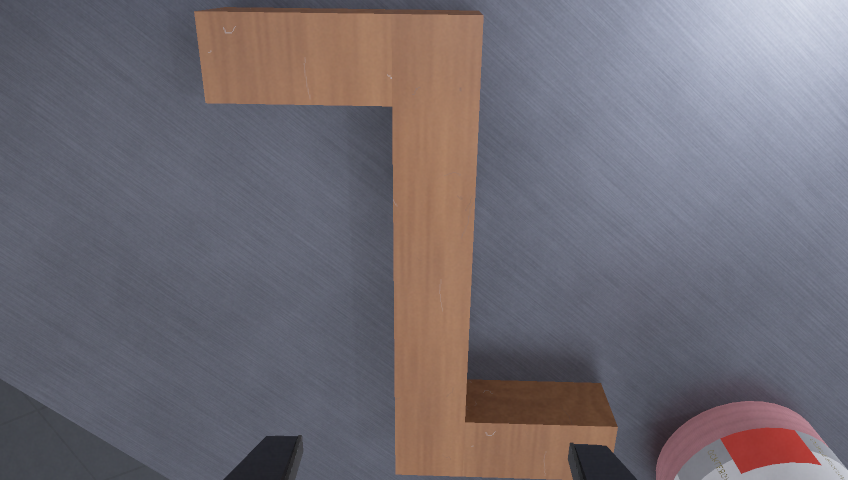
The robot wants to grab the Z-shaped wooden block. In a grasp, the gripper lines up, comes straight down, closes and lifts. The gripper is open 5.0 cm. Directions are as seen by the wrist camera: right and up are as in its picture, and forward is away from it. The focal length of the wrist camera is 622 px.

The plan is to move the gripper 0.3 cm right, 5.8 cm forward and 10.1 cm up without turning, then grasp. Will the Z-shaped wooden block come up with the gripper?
No.

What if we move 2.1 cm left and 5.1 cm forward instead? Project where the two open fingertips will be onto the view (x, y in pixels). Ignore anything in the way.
(263, 381) and (448, 386)

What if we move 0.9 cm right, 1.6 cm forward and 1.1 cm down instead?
(359, 470) and (592, 477)

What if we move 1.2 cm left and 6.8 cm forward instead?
(306, 368) and (474, 372)

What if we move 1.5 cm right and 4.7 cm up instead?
(381, 192) and (647, 197)

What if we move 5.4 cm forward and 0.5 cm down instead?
(341, 396) and (522, 401)

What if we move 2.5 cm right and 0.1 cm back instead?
(435, 445) and (706, 453)
